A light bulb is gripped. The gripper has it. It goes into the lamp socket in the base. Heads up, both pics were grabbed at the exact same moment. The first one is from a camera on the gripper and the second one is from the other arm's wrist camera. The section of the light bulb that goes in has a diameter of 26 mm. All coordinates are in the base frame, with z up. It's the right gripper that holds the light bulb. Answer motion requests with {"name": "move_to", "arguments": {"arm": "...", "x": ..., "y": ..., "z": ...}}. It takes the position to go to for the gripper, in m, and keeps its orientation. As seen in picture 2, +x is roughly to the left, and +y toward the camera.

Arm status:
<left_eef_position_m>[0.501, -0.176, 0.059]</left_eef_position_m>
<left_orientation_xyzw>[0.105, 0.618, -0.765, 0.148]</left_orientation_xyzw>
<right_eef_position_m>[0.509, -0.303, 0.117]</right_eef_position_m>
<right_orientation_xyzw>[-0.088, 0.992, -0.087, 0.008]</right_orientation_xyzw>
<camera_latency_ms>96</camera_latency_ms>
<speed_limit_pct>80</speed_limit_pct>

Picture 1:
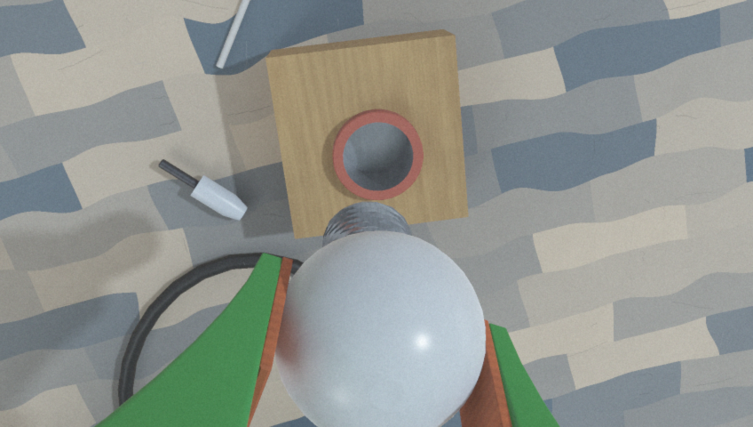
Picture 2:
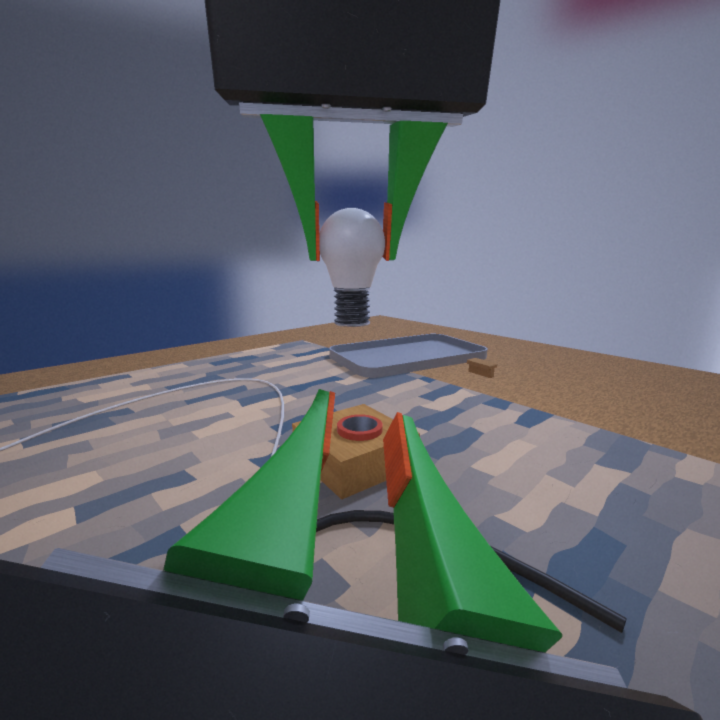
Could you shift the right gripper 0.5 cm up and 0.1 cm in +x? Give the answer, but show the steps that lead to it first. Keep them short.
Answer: Now at [0.509, -0.303, 0.117]
Move by [0.001, 0.000, 0.005]
x: 0.509 + 0.001 = 0.510
y: -0.303 + 0.000 = -0.303
z: 0.117 + 0.005 = 0.122
Answer: {"name": "move_to", "arguments": {"arm": "right", "x": 0.510, "y": -0.303, "z": 0.122}}
